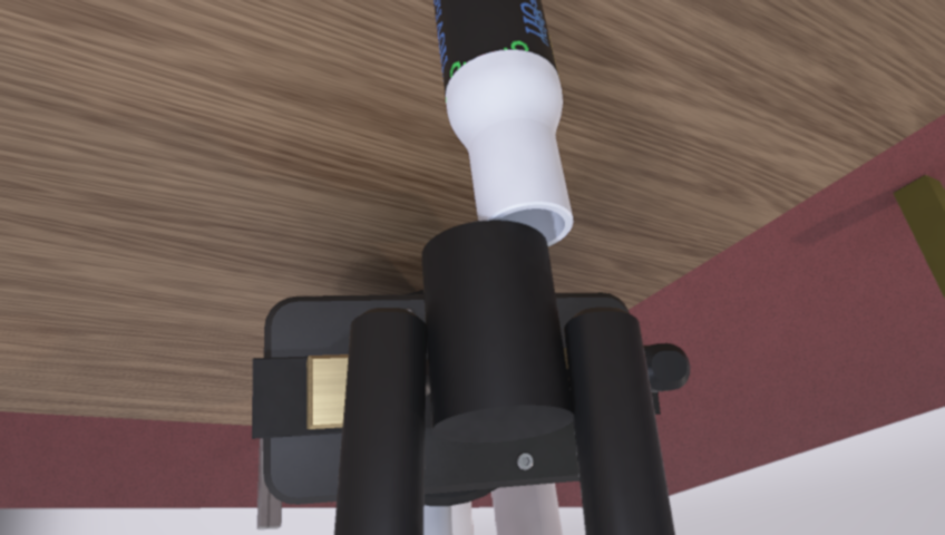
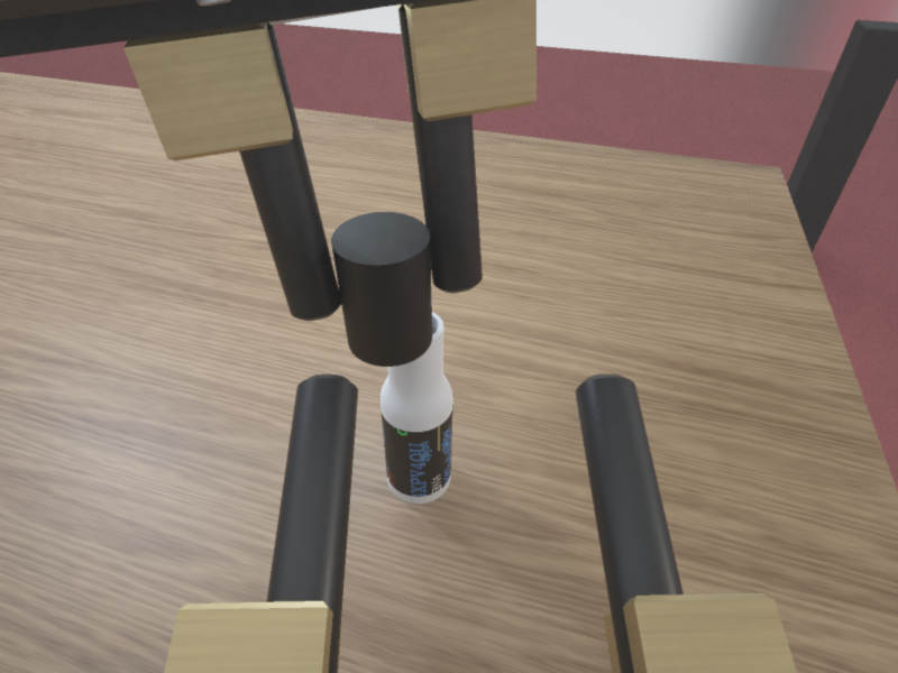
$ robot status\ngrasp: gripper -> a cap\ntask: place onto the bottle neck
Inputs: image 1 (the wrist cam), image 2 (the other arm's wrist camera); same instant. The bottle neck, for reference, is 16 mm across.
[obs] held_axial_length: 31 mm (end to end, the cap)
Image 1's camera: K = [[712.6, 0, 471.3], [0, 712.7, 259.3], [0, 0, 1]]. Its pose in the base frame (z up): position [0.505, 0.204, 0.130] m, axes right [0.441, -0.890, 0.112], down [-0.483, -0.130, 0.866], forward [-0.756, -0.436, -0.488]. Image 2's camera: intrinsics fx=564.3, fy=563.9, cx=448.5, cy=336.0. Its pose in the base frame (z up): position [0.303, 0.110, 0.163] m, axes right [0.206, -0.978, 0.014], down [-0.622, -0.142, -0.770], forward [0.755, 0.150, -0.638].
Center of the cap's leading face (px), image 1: (484, 251)
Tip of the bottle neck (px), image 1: (527, 230)
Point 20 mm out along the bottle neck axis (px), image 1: (546, 337)
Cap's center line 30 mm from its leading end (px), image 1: (502, 419)
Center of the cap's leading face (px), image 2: (390, 337)
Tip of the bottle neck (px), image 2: (414, 325)
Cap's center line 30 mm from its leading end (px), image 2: (381, 240)
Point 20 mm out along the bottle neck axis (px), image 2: (412, 262)
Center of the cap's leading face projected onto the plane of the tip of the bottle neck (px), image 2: (390, 339)
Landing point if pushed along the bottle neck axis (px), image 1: (484, 247)
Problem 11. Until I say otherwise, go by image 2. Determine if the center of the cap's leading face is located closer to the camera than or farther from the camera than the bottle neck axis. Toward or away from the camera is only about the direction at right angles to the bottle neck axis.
Closer
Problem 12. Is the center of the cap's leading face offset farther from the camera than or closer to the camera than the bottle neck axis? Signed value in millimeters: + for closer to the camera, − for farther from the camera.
+5.7
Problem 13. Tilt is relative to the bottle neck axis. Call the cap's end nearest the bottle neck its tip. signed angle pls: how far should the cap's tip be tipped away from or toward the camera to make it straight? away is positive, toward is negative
-3°
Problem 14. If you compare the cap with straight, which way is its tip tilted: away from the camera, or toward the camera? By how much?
Away from the camera, 3 degrees
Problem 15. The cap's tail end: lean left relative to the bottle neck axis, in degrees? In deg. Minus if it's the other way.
+1
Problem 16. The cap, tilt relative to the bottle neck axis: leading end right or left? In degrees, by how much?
Right, 1°
